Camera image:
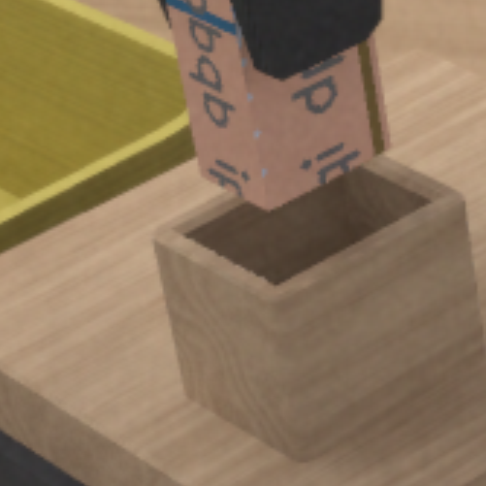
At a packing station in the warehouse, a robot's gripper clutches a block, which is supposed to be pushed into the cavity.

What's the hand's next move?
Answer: It's lined up and straight, so guide it straight in.
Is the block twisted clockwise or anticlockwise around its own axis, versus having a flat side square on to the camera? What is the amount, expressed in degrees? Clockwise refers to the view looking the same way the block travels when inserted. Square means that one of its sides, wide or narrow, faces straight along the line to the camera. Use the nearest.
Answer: 34 degrees anticlockwise
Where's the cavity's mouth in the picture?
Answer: (308, 212)
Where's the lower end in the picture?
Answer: (296, 163)
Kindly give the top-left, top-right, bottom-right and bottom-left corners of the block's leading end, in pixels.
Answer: (200, 177), (323, 116), (391, 149), (268, 212)
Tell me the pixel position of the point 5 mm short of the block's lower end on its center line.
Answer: (289, 118)
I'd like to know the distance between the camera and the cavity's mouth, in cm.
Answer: 29.4 cm
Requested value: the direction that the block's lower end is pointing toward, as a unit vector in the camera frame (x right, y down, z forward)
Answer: [0.04, 0.84, 0.53]
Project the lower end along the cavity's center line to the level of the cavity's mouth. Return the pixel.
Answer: (306, 220)
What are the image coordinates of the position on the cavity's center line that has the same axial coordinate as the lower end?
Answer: (298, 155)
